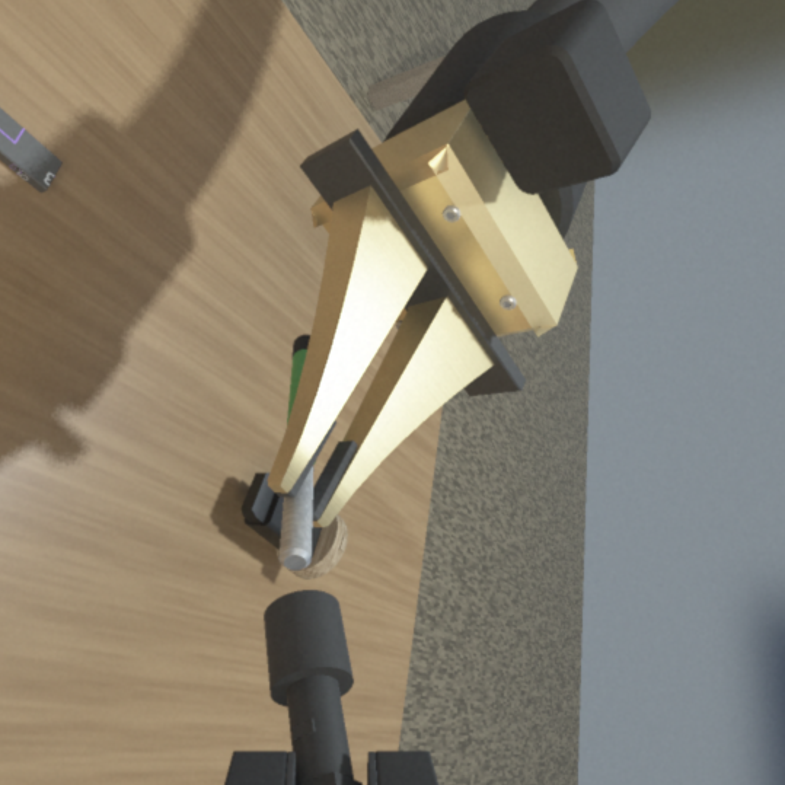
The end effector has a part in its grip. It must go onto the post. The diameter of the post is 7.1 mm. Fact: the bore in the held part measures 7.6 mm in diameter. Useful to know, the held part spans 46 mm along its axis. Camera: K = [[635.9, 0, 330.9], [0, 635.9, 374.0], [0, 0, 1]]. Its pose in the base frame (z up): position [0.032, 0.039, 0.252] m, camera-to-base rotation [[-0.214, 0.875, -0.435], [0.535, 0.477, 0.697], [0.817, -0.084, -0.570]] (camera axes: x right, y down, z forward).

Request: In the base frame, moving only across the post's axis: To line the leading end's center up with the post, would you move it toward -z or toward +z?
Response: -z
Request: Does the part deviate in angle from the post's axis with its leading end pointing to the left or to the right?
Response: left
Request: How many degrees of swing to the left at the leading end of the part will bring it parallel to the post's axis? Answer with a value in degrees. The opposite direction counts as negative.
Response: -9.1
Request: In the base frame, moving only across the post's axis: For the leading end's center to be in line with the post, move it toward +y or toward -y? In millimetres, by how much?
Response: -y, 1 mm
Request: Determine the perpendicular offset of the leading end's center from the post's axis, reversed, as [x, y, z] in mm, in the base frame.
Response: [0.4, -1.0, -1.6]
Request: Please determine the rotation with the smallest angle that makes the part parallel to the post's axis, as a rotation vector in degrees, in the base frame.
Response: [6, 3, -9]
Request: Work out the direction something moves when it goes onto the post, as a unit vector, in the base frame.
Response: [-0.84, 0.32, -0.44]
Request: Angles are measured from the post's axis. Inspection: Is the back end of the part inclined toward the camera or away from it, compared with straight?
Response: The back end is inclined 6.0° away from the camera.
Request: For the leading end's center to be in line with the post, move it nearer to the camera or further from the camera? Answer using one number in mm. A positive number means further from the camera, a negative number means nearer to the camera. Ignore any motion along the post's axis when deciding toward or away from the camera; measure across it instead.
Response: 0
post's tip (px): (294, 562)
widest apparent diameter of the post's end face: 23 px
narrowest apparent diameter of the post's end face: 15 px
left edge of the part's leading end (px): (263, 615)
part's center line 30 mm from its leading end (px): (324, 774)
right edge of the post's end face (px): (306, 563)
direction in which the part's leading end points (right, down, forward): [-0.16, -0.63, 0.76]
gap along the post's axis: 12 mm
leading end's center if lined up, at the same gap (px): (292, 610)
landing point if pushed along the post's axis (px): (303, 562)
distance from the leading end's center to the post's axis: 2 mm
